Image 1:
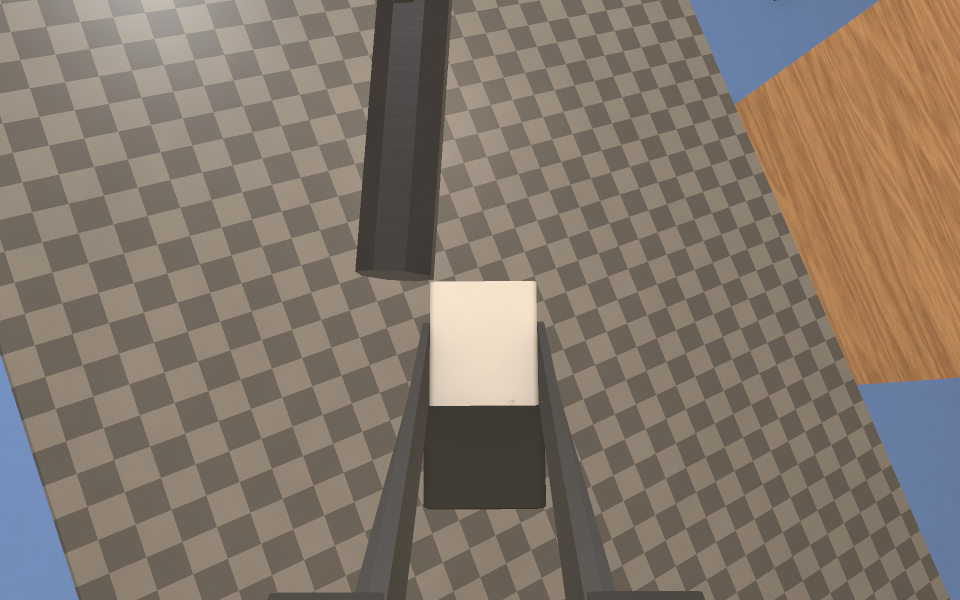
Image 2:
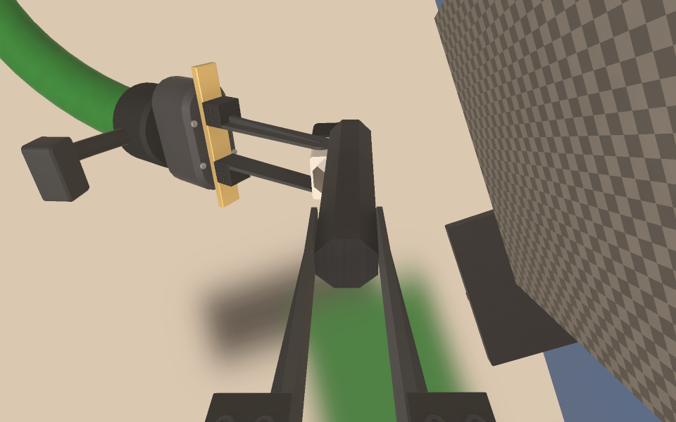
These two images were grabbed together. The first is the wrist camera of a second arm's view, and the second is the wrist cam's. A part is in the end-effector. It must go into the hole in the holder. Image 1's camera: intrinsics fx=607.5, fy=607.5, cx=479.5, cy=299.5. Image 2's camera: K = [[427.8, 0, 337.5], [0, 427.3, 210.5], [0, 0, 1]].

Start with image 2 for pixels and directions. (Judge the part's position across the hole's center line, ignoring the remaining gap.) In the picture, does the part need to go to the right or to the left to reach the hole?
It needs to go to the left.
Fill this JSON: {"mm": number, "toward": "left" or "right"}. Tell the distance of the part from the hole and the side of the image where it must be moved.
{"mm": 9.3, "toward": "left"}
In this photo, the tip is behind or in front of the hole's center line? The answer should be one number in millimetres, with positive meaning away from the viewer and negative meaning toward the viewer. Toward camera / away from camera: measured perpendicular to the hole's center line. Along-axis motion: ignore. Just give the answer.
-28.1
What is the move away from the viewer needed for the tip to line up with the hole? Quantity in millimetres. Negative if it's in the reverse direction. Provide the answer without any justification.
28.1
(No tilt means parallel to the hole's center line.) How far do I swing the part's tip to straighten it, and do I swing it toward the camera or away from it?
4°, away from the camera
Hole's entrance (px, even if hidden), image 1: [483, 288]
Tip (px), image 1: [395, 275]
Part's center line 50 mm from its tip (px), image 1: [406, 122]
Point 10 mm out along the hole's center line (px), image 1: [482, 255]
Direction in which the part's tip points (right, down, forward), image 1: [-0.06, 0.99, -0.10]
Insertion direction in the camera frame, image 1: [0.01, 0.99, -0.13]
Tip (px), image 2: [350, 138]
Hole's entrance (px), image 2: [334, 178]
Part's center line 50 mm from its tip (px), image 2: [349, 181]
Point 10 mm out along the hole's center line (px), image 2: [334, 185]
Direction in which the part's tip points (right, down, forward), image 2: [0.04, -0.55, 0.83]
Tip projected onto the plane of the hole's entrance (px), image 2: [350, 135]
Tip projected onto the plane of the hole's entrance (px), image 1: [395, 294]
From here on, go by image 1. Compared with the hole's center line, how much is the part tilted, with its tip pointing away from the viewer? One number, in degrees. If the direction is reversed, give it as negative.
2
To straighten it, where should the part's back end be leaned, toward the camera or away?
It should be leaned away from the camera.
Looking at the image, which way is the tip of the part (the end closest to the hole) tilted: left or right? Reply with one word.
left
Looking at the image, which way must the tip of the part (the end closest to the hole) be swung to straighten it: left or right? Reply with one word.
right
